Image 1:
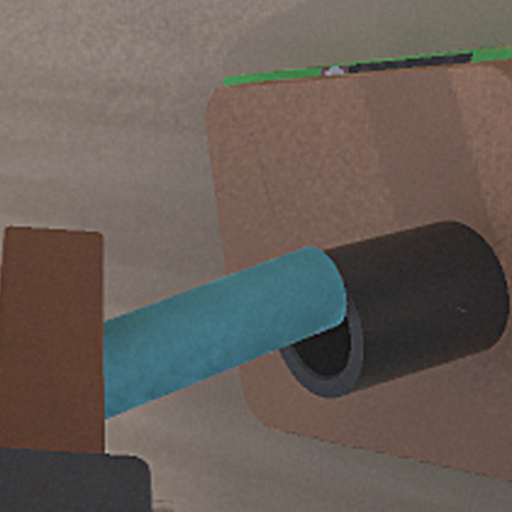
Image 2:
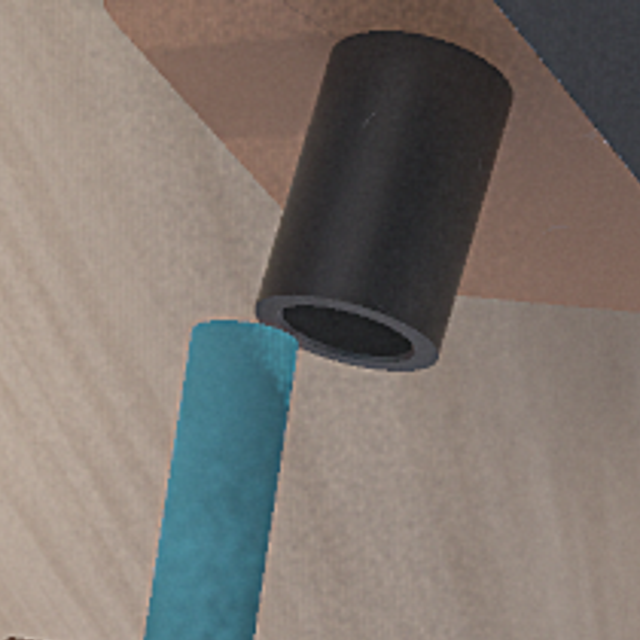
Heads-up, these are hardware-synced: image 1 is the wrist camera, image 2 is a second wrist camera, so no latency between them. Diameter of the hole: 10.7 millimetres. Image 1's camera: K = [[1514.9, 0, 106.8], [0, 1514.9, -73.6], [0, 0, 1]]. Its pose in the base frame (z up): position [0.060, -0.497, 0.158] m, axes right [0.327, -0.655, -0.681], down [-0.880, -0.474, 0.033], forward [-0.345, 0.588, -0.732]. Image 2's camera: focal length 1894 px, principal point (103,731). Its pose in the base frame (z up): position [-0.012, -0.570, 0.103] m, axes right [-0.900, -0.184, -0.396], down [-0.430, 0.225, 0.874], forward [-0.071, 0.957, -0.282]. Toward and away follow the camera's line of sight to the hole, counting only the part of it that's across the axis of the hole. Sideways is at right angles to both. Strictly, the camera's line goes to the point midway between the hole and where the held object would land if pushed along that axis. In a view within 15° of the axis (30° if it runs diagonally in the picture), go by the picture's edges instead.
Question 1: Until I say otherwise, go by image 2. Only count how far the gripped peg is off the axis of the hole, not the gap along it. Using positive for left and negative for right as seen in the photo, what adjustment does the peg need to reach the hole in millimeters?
-7.5 mm

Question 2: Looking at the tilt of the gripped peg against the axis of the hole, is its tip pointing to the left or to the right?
left

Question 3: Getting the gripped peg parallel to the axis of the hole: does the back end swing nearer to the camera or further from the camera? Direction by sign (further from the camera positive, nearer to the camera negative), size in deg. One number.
-1

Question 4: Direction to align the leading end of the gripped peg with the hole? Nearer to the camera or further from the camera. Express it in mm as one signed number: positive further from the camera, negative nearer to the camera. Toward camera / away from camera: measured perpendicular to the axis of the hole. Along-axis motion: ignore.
+2.5
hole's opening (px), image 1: (314,326)
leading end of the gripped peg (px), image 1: (320,286)
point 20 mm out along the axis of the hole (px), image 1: (163,369)
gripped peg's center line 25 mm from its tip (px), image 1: (114,366)
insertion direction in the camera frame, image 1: [0.84, -0.07, 0.54]
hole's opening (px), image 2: (345,334)
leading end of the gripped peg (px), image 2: (245,337)
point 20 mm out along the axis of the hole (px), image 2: (275,572)
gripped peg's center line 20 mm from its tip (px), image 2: (206,587)
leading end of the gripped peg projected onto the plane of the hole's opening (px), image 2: (256,298)
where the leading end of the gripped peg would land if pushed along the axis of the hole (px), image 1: (343,279)

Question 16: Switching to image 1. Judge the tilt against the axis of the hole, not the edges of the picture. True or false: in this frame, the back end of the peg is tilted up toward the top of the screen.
False

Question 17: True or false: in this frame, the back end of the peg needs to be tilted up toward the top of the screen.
True

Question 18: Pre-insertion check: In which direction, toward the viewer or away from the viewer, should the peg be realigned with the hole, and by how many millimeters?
Away from the viewer, 7.0 mm

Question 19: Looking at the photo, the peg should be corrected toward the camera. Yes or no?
No
